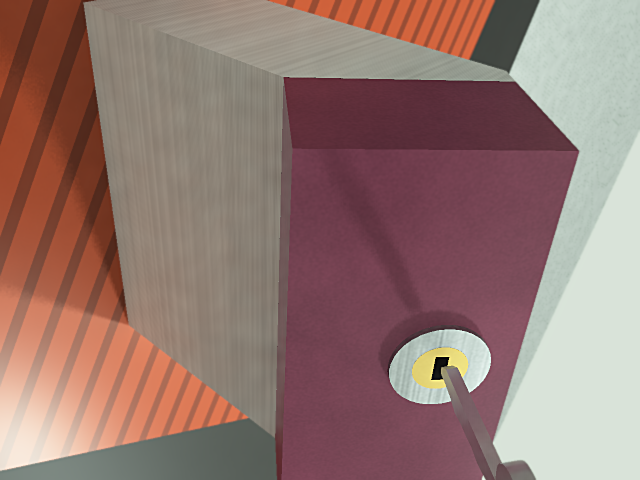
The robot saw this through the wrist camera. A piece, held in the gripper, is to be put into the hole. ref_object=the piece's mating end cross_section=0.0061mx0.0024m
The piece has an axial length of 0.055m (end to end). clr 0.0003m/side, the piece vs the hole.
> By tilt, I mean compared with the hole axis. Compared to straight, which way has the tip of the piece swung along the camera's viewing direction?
Away from the camera
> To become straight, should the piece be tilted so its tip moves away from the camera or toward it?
It should be tilted so its tip moves toward the camera.
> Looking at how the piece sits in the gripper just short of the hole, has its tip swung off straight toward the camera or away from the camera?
Its tip has swung 1.8° away from the camera.
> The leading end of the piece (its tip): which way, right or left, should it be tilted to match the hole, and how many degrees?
Right, 3.7°
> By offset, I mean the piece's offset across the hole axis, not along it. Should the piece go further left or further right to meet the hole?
left
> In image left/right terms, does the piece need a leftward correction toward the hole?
Yes
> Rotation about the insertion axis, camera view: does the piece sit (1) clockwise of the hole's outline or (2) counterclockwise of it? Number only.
2
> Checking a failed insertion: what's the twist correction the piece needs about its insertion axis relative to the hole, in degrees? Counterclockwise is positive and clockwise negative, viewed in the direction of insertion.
-7.1°
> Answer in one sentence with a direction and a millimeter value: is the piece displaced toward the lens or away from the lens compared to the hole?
It is displaced 2.3 mm toward the lens.
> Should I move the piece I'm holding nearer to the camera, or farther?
I should move it farther.
